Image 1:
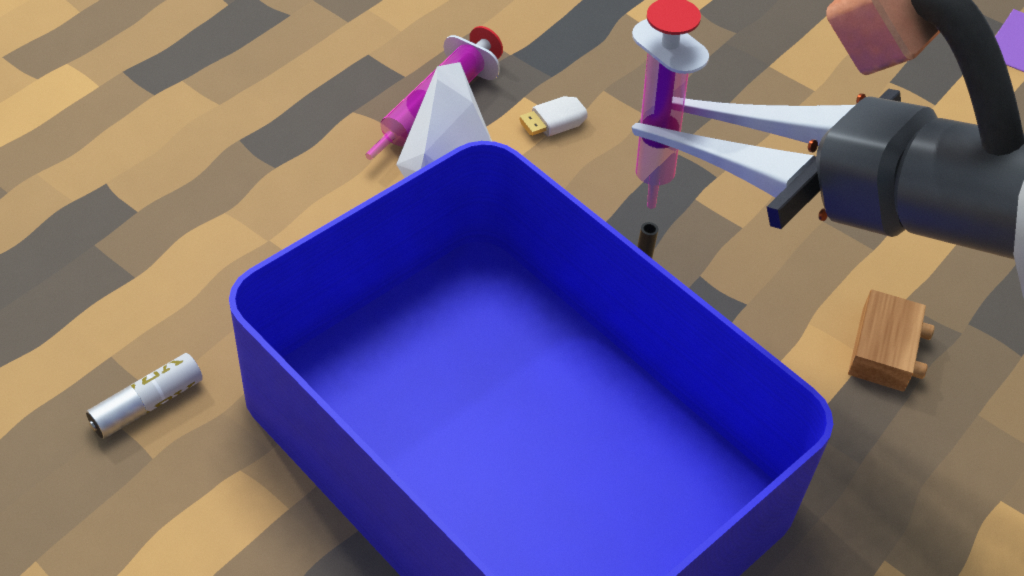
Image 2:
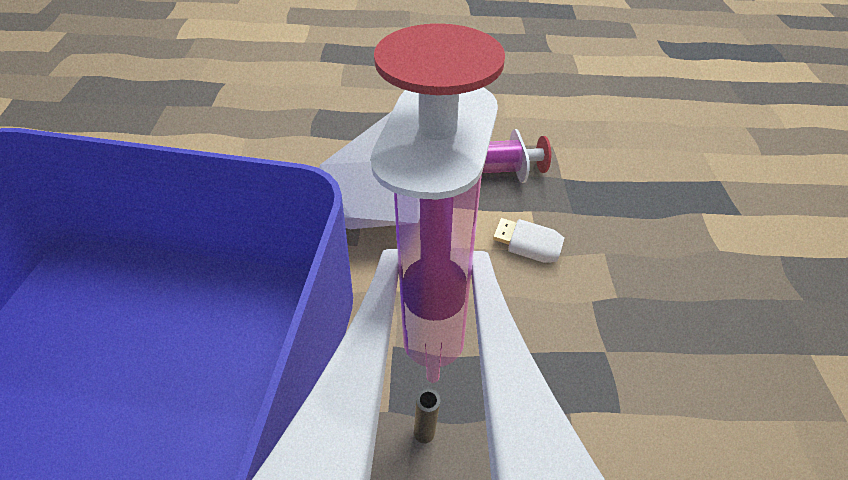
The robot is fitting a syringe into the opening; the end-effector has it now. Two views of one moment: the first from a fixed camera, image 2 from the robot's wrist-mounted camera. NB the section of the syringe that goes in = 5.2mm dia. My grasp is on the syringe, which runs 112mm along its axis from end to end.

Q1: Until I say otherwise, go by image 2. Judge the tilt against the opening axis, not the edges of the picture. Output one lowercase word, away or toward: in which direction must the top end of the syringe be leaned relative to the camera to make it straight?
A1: toward
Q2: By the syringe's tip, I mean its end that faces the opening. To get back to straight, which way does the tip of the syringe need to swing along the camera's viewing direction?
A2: Away from the camera
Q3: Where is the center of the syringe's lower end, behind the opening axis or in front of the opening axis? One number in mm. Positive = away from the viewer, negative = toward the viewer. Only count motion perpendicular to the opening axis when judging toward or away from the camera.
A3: +2.1
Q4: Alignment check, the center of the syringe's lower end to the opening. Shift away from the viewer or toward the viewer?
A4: Toward
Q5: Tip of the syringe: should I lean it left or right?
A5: Left.
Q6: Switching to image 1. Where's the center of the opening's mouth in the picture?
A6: (649, 228)
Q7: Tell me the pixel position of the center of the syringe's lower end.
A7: (651, 205)
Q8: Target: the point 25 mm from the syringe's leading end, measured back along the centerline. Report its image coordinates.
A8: (655, 167)
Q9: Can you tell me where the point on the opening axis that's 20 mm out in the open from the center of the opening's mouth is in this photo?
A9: (655, 199)
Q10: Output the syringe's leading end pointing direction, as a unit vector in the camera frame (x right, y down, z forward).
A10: [0.00, 0.64, 0.77]
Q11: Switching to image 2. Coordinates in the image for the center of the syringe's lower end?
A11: (432, 377)
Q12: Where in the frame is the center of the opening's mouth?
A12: (428, 399)
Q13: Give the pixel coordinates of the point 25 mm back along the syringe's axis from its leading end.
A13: (433, 335)
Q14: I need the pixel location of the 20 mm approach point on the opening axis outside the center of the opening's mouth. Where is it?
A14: (431, 374)
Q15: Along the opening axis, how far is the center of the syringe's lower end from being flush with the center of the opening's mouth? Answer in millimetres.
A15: 13.7 mm
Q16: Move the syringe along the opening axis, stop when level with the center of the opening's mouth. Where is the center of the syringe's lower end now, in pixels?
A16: (430, 394)
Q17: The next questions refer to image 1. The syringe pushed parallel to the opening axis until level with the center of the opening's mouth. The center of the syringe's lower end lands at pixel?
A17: (647, 225)
